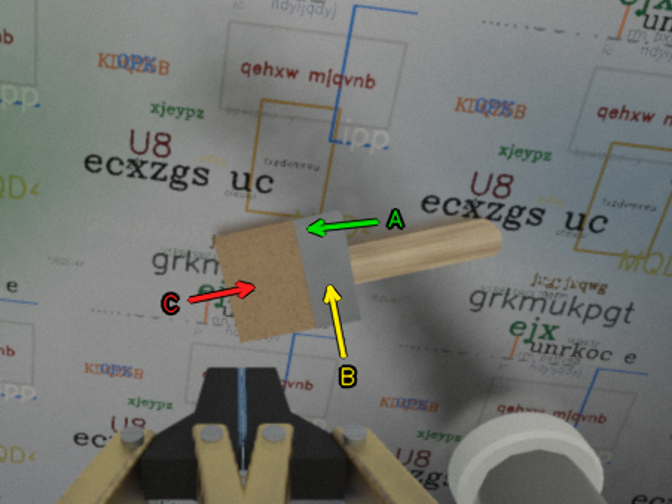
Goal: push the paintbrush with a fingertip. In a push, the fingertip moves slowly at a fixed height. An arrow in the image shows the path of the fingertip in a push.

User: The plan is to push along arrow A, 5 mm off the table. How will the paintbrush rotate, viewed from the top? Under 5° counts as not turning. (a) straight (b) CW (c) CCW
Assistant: c
